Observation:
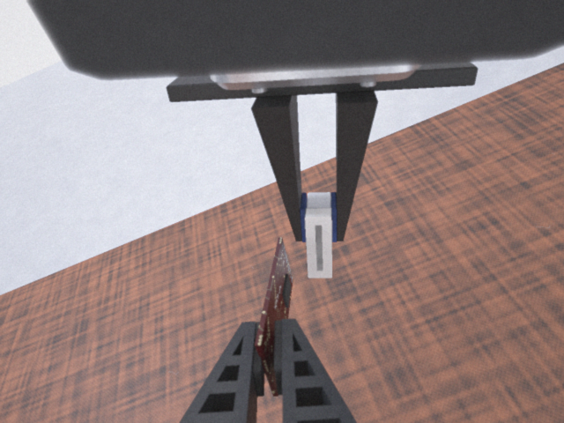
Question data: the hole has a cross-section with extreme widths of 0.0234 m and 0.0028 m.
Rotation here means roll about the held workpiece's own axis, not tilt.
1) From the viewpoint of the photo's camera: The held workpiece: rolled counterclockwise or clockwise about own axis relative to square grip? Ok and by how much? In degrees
Counterclockwise, 8 degrees
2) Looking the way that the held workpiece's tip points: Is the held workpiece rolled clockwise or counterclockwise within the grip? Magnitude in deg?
Counterclockwise, 8 degrees
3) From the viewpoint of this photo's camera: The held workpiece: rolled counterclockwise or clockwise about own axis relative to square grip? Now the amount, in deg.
Counterclockwise, 8 degrees
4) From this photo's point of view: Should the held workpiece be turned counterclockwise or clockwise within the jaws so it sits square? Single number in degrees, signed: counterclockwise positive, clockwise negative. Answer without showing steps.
-8
